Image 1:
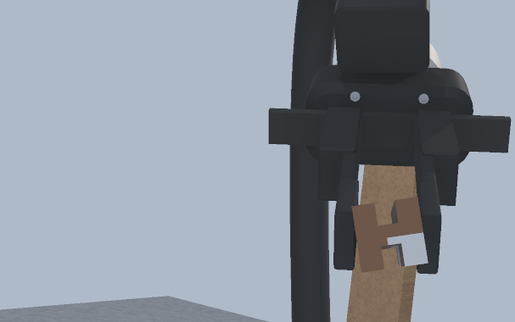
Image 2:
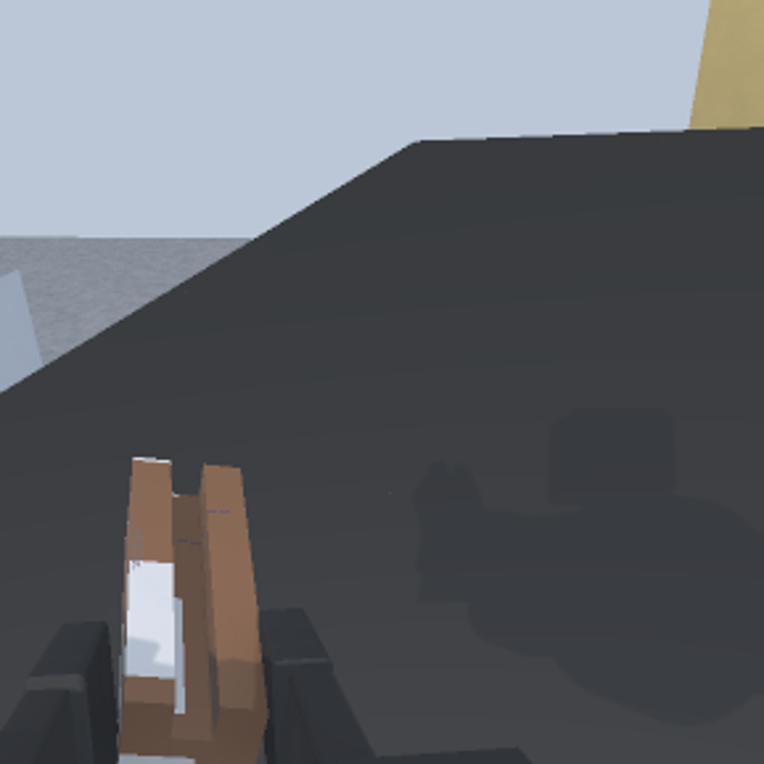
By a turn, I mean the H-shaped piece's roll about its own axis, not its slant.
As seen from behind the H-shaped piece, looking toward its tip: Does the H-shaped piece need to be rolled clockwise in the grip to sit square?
No
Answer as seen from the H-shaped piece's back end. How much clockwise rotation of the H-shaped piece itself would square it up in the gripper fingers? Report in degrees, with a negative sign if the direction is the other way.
-11
